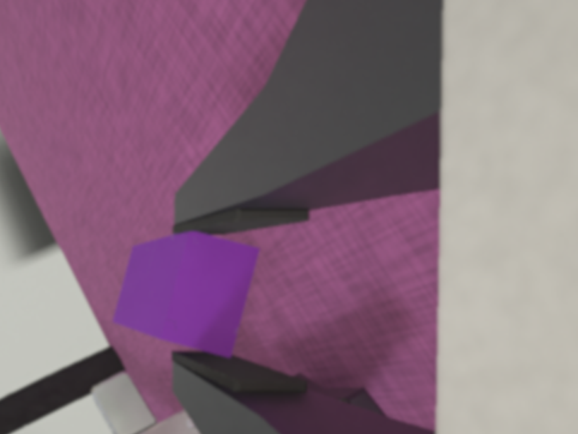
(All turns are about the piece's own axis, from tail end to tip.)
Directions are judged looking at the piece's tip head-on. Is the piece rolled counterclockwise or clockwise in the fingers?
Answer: counterclockwise

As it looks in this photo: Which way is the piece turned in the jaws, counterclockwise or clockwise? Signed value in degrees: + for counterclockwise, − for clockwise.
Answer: -14.5

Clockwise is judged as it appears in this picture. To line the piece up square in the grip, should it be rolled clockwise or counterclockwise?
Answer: counterclockwise

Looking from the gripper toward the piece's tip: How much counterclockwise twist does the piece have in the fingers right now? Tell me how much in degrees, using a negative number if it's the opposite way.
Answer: -14.5

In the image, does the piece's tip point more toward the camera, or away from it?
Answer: away
